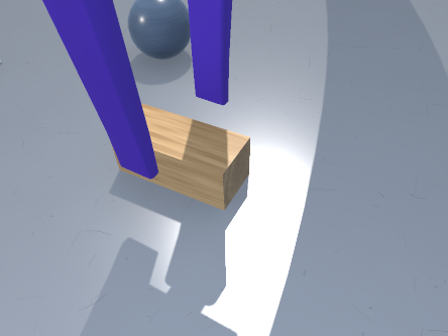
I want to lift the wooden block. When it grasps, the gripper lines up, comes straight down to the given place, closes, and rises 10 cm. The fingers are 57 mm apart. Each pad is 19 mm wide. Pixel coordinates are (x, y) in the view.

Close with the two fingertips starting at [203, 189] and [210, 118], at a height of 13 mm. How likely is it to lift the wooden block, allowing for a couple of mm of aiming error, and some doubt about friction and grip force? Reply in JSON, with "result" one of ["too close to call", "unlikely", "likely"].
{"result": "too close to call"}
